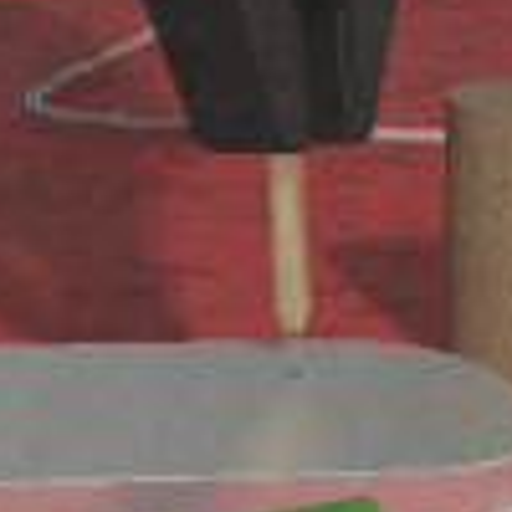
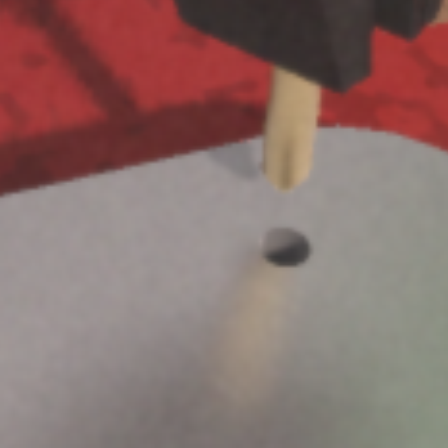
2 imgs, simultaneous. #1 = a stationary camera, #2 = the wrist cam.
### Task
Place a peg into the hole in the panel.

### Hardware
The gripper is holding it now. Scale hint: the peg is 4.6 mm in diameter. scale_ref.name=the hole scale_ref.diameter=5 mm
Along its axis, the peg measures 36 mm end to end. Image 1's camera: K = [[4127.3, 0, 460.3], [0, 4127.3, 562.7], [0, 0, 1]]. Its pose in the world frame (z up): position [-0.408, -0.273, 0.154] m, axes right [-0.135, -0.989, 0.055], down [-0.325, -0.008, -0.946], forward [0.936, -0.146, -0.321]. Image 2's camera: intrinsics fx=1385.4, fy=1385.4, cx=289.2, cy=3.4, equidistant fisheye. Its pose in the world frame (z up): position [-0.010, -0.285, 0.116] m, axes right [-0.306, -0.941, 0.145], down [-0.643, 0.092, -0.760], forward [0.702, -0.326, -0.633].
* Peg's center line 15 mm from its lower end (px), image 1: [286, 212]
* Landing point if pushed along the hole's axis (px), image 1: [291, 362]
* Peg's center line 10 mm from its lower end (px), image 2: [291, 118]
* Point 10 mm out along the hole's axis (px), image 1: [293, 292]
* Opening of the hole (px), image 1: [289, 372]
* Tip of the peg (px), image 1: [293, 329]
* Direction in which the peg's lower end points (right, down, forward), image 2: [-0.08, 0.70, 0.71]
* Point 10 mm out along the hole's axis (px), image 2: [300, 176]
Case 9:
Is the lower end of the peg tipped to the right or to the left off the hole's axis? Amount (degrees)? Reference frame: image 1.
Right, 5°
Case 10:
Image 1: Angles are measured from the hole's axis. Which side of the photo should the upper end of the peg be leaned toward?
The right.
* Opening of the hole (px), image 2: [284, 247]
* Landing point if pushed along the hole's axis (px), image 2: [277, 212]
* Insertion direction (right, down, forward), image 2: [-0.15, 0.76, 0.63]
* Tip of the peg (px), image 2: [283, 184]
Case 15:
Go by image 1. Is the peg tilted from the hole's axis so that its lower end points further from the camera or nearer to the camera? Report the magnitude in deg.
Further, 5°
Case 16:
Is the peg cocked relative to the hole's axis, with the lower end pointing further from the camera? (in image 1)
Yes
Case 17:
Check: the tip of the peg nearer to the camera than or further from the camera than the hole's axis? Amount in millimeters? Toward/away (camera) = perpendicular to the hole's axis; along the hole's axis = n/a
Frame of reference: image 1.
Further, 4.4 mm
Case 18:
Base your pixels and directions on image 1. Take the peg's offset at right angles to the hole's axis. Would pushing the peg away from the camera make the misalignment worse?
Yes
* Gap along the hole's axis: 4.1 mm
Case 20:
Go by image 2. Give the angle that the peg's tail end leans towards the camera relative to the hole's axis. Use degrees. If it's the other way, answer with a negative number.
+6
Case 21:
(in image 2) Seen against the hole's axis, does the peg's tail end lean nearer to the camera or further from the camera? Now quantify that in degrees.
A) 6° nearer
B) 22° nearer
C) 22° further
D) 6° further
A
